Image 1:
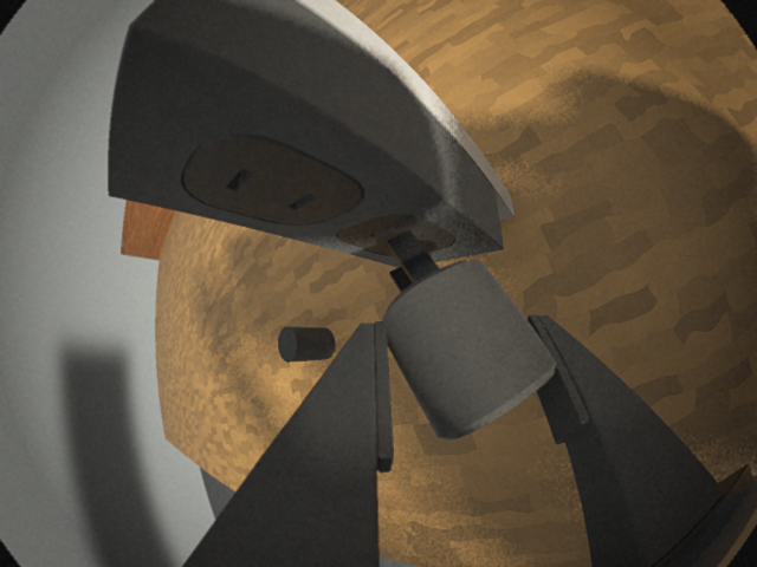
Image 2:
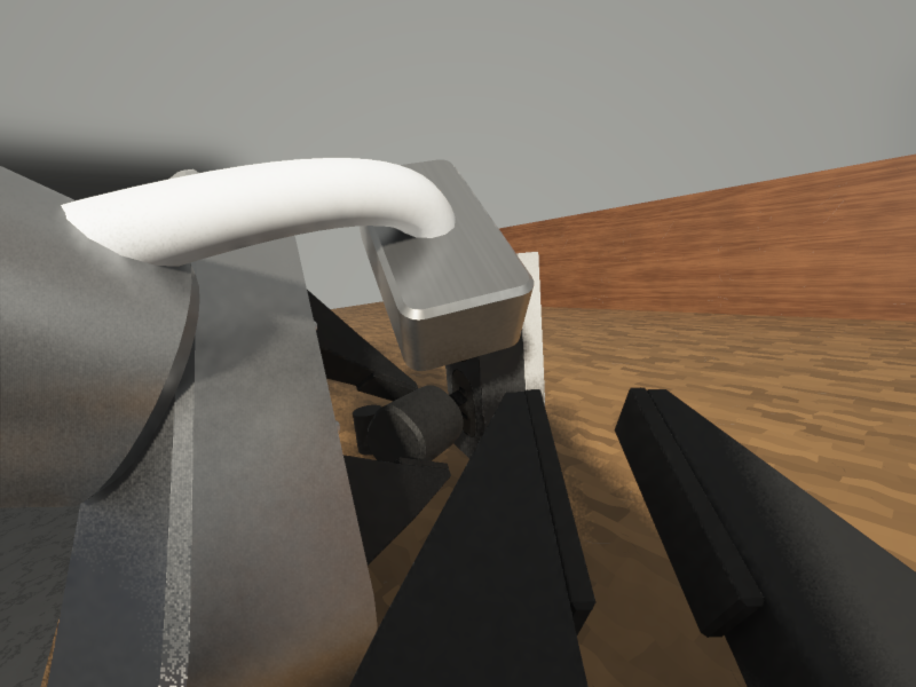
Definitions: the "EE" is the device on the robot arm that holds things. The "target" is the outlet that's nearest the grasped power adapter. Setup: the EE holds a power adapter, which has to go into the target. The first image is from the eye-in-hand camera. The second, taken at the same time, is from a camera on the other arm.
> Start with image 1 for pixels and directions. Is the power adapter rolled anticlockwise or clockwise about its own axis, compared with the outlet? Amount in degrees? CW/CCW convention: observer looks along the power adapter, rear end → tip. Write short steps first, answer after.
Across its tip, its midline runs from (387, 258) to (409, 248)
Matched to the outlet, that would run from (390, 262) to (407, 244)
So it's rolled about 41° clockwise
Answer: 41° clockwise

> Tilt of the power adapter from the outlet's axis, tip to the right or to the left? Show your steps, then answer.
Tip at (398, 253)
30 mm back along its center line: (466, 356)
If it were straight, that would be at (402, 375)
The difference has a component of 59.8 px to the right
At about 4.46 px/mm, that's 59.8 / 4.46 = 13.4 mm
Its rear end leans asin(13.4 / 30) = 27° that way, so its tip points to the left
Answer: Left

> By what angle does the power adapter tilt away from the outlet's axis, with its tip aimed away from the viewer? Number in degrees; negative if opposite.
+21

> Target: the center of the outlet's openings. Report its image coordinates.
(398, 239)

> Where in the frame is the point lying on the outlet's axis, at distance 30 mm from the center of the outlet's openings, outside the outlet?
(402, 360)

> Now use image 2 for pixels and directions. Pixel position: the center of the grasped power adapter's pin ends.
(455, 404)

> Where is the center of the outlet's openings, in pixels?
(463, 403)

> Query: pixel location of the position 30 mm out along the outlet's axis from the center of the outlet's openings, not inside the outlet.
(400, 418)

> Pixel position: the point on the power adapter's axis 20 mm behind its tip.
(429, 420)

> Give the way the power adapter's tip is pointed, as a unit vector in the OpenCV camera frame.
[0.54, -0.21, 0.82]

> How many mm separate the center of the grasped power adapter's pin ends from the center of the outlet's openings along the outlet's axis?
3.8 mm

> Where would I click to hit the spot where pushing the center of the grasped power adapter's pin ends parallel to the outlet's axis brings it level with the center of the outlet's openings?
(463, 402)

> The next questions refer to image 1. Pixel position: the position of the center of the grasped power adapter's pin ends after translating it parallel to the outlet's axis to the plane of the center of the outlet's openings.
(398, 239)
